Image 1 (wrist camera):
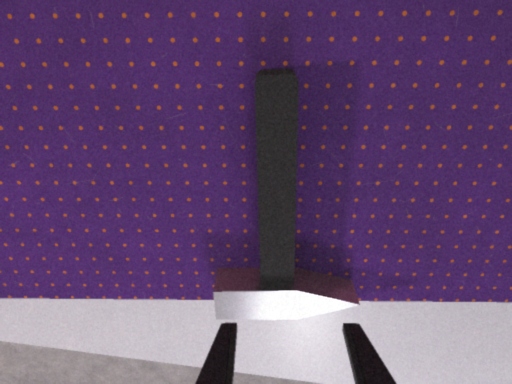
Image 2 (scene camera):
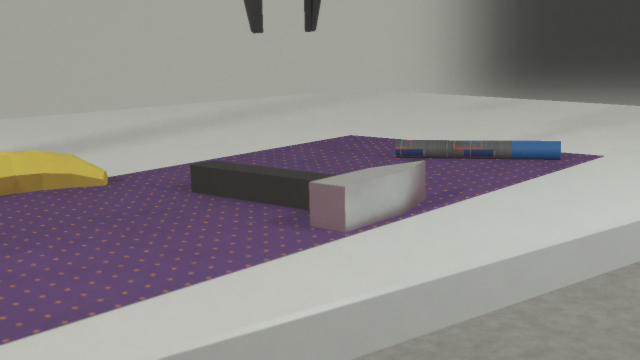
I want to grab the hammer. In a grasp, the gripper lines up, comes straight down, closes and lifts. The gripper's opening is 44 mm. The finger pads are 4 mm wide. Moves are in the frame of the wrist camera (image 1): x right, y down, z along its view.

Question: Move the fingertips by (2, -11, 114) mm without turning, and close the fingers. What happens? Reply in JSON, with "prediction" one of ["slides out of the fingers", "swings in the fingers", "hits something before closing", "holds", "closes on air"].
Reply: {"prediction": "holds"}

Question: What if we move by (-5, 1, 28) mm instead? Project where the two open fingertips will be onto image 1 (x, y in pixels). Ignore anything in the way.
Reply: (229, 307) and (318, 307)

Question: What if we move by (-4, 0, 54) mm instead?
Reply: (235, 291) and (313, 291)

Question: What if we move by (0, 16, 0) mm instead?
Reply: (237, 362) and (342, 363)
